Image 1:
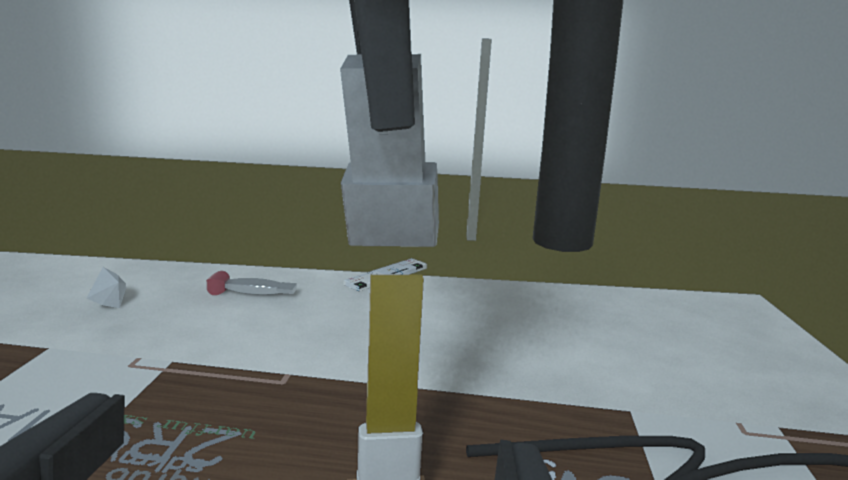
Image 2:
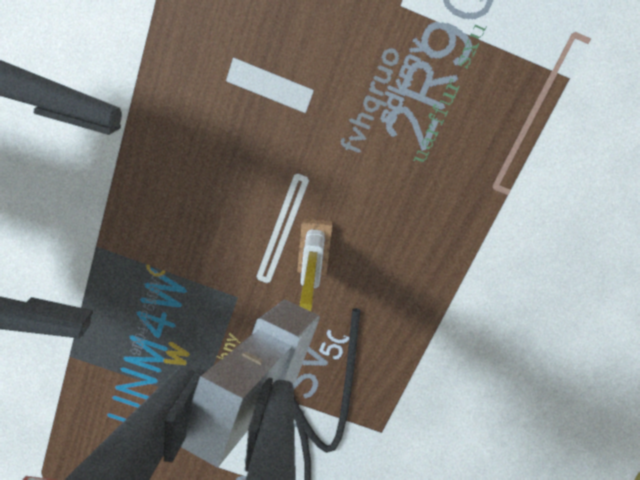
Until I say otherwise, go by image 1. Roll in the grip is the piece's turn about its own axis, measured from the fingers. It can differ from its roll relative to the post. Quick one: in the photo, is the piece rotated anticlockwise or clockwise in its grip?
It's rotated clockwise in its grip.
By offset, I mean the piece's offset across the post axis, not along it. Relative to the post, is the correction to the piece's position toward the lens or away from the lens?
Away from the lens
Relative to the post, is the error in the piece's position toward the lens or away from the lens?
Toward the lens
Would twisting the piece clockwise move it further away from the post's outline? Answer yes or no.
Yes
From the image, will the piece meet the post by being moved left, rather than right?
No
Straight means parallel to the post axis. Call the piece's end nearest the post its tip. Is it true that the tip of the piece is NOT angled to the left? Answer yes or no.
yes
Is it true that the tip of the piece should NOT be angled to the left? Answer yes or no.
no
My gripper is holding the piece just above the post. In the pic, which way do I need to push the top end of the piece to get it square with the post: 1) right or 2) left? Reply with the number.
1
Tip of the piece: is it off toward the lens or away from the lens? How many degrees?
Away from the lens, 16.4°
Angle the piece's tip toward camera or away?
toward
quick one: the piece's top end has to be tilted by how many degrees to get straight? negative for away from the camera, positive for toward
-16.4°
